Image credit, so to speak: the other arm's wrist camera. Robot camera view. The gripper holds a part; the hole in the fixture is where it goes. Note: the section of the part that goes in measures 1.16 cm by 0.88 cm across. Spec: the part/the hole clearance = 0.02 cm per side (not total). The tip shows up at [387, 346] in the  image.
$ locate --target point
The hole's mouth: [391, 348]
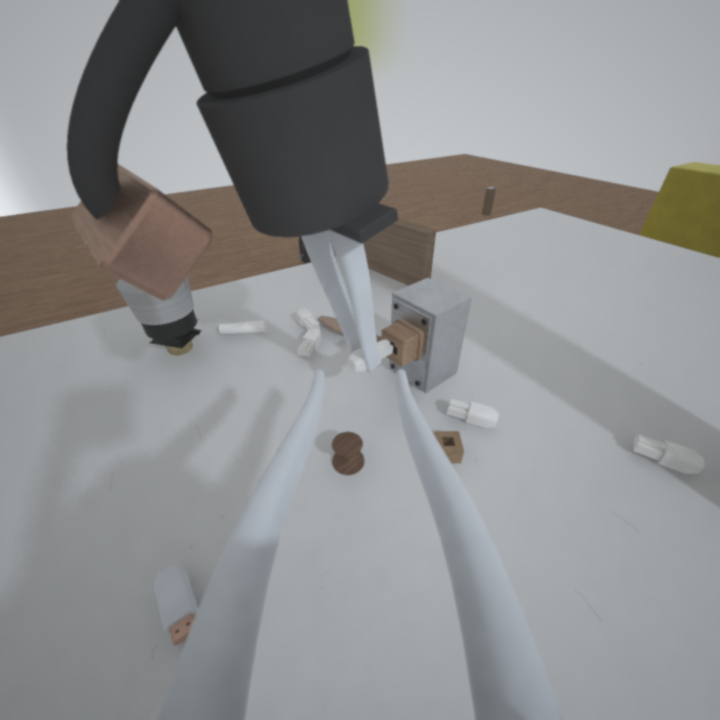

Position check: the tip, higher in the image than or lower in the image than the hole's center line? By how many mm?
Higher, 3 mm
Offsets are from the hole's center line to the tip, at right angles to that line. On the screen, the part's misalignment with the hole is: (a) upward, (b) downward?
(a) upward
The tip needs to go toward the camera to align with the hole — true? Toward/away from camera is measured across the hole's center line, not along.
Yes
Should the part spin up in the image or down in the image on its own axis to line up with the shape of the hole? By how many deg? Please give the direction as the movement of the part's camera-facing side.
Can't tell exactly from this view: probably between 18° up and 10° down. A closer look or another angle would help.
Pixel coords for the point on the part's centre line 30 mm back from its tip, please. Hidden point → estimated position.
[358, 361]
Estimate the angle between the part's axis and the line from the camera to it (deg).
56°
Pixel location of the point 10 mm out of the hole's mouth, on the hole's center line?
[382, 353]
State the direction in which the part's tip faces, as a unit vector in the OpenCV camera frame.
[0.77, -0.40, 0.49]
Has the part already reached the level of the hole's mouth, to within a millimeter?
Yes
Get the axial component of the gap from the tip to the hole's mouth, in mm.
0 mm
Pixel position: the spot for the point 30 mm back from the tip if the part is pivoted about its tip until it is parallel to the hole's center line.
[358, 361]
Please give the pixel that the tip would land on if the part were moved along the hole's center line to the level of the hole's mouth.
[388, 346]
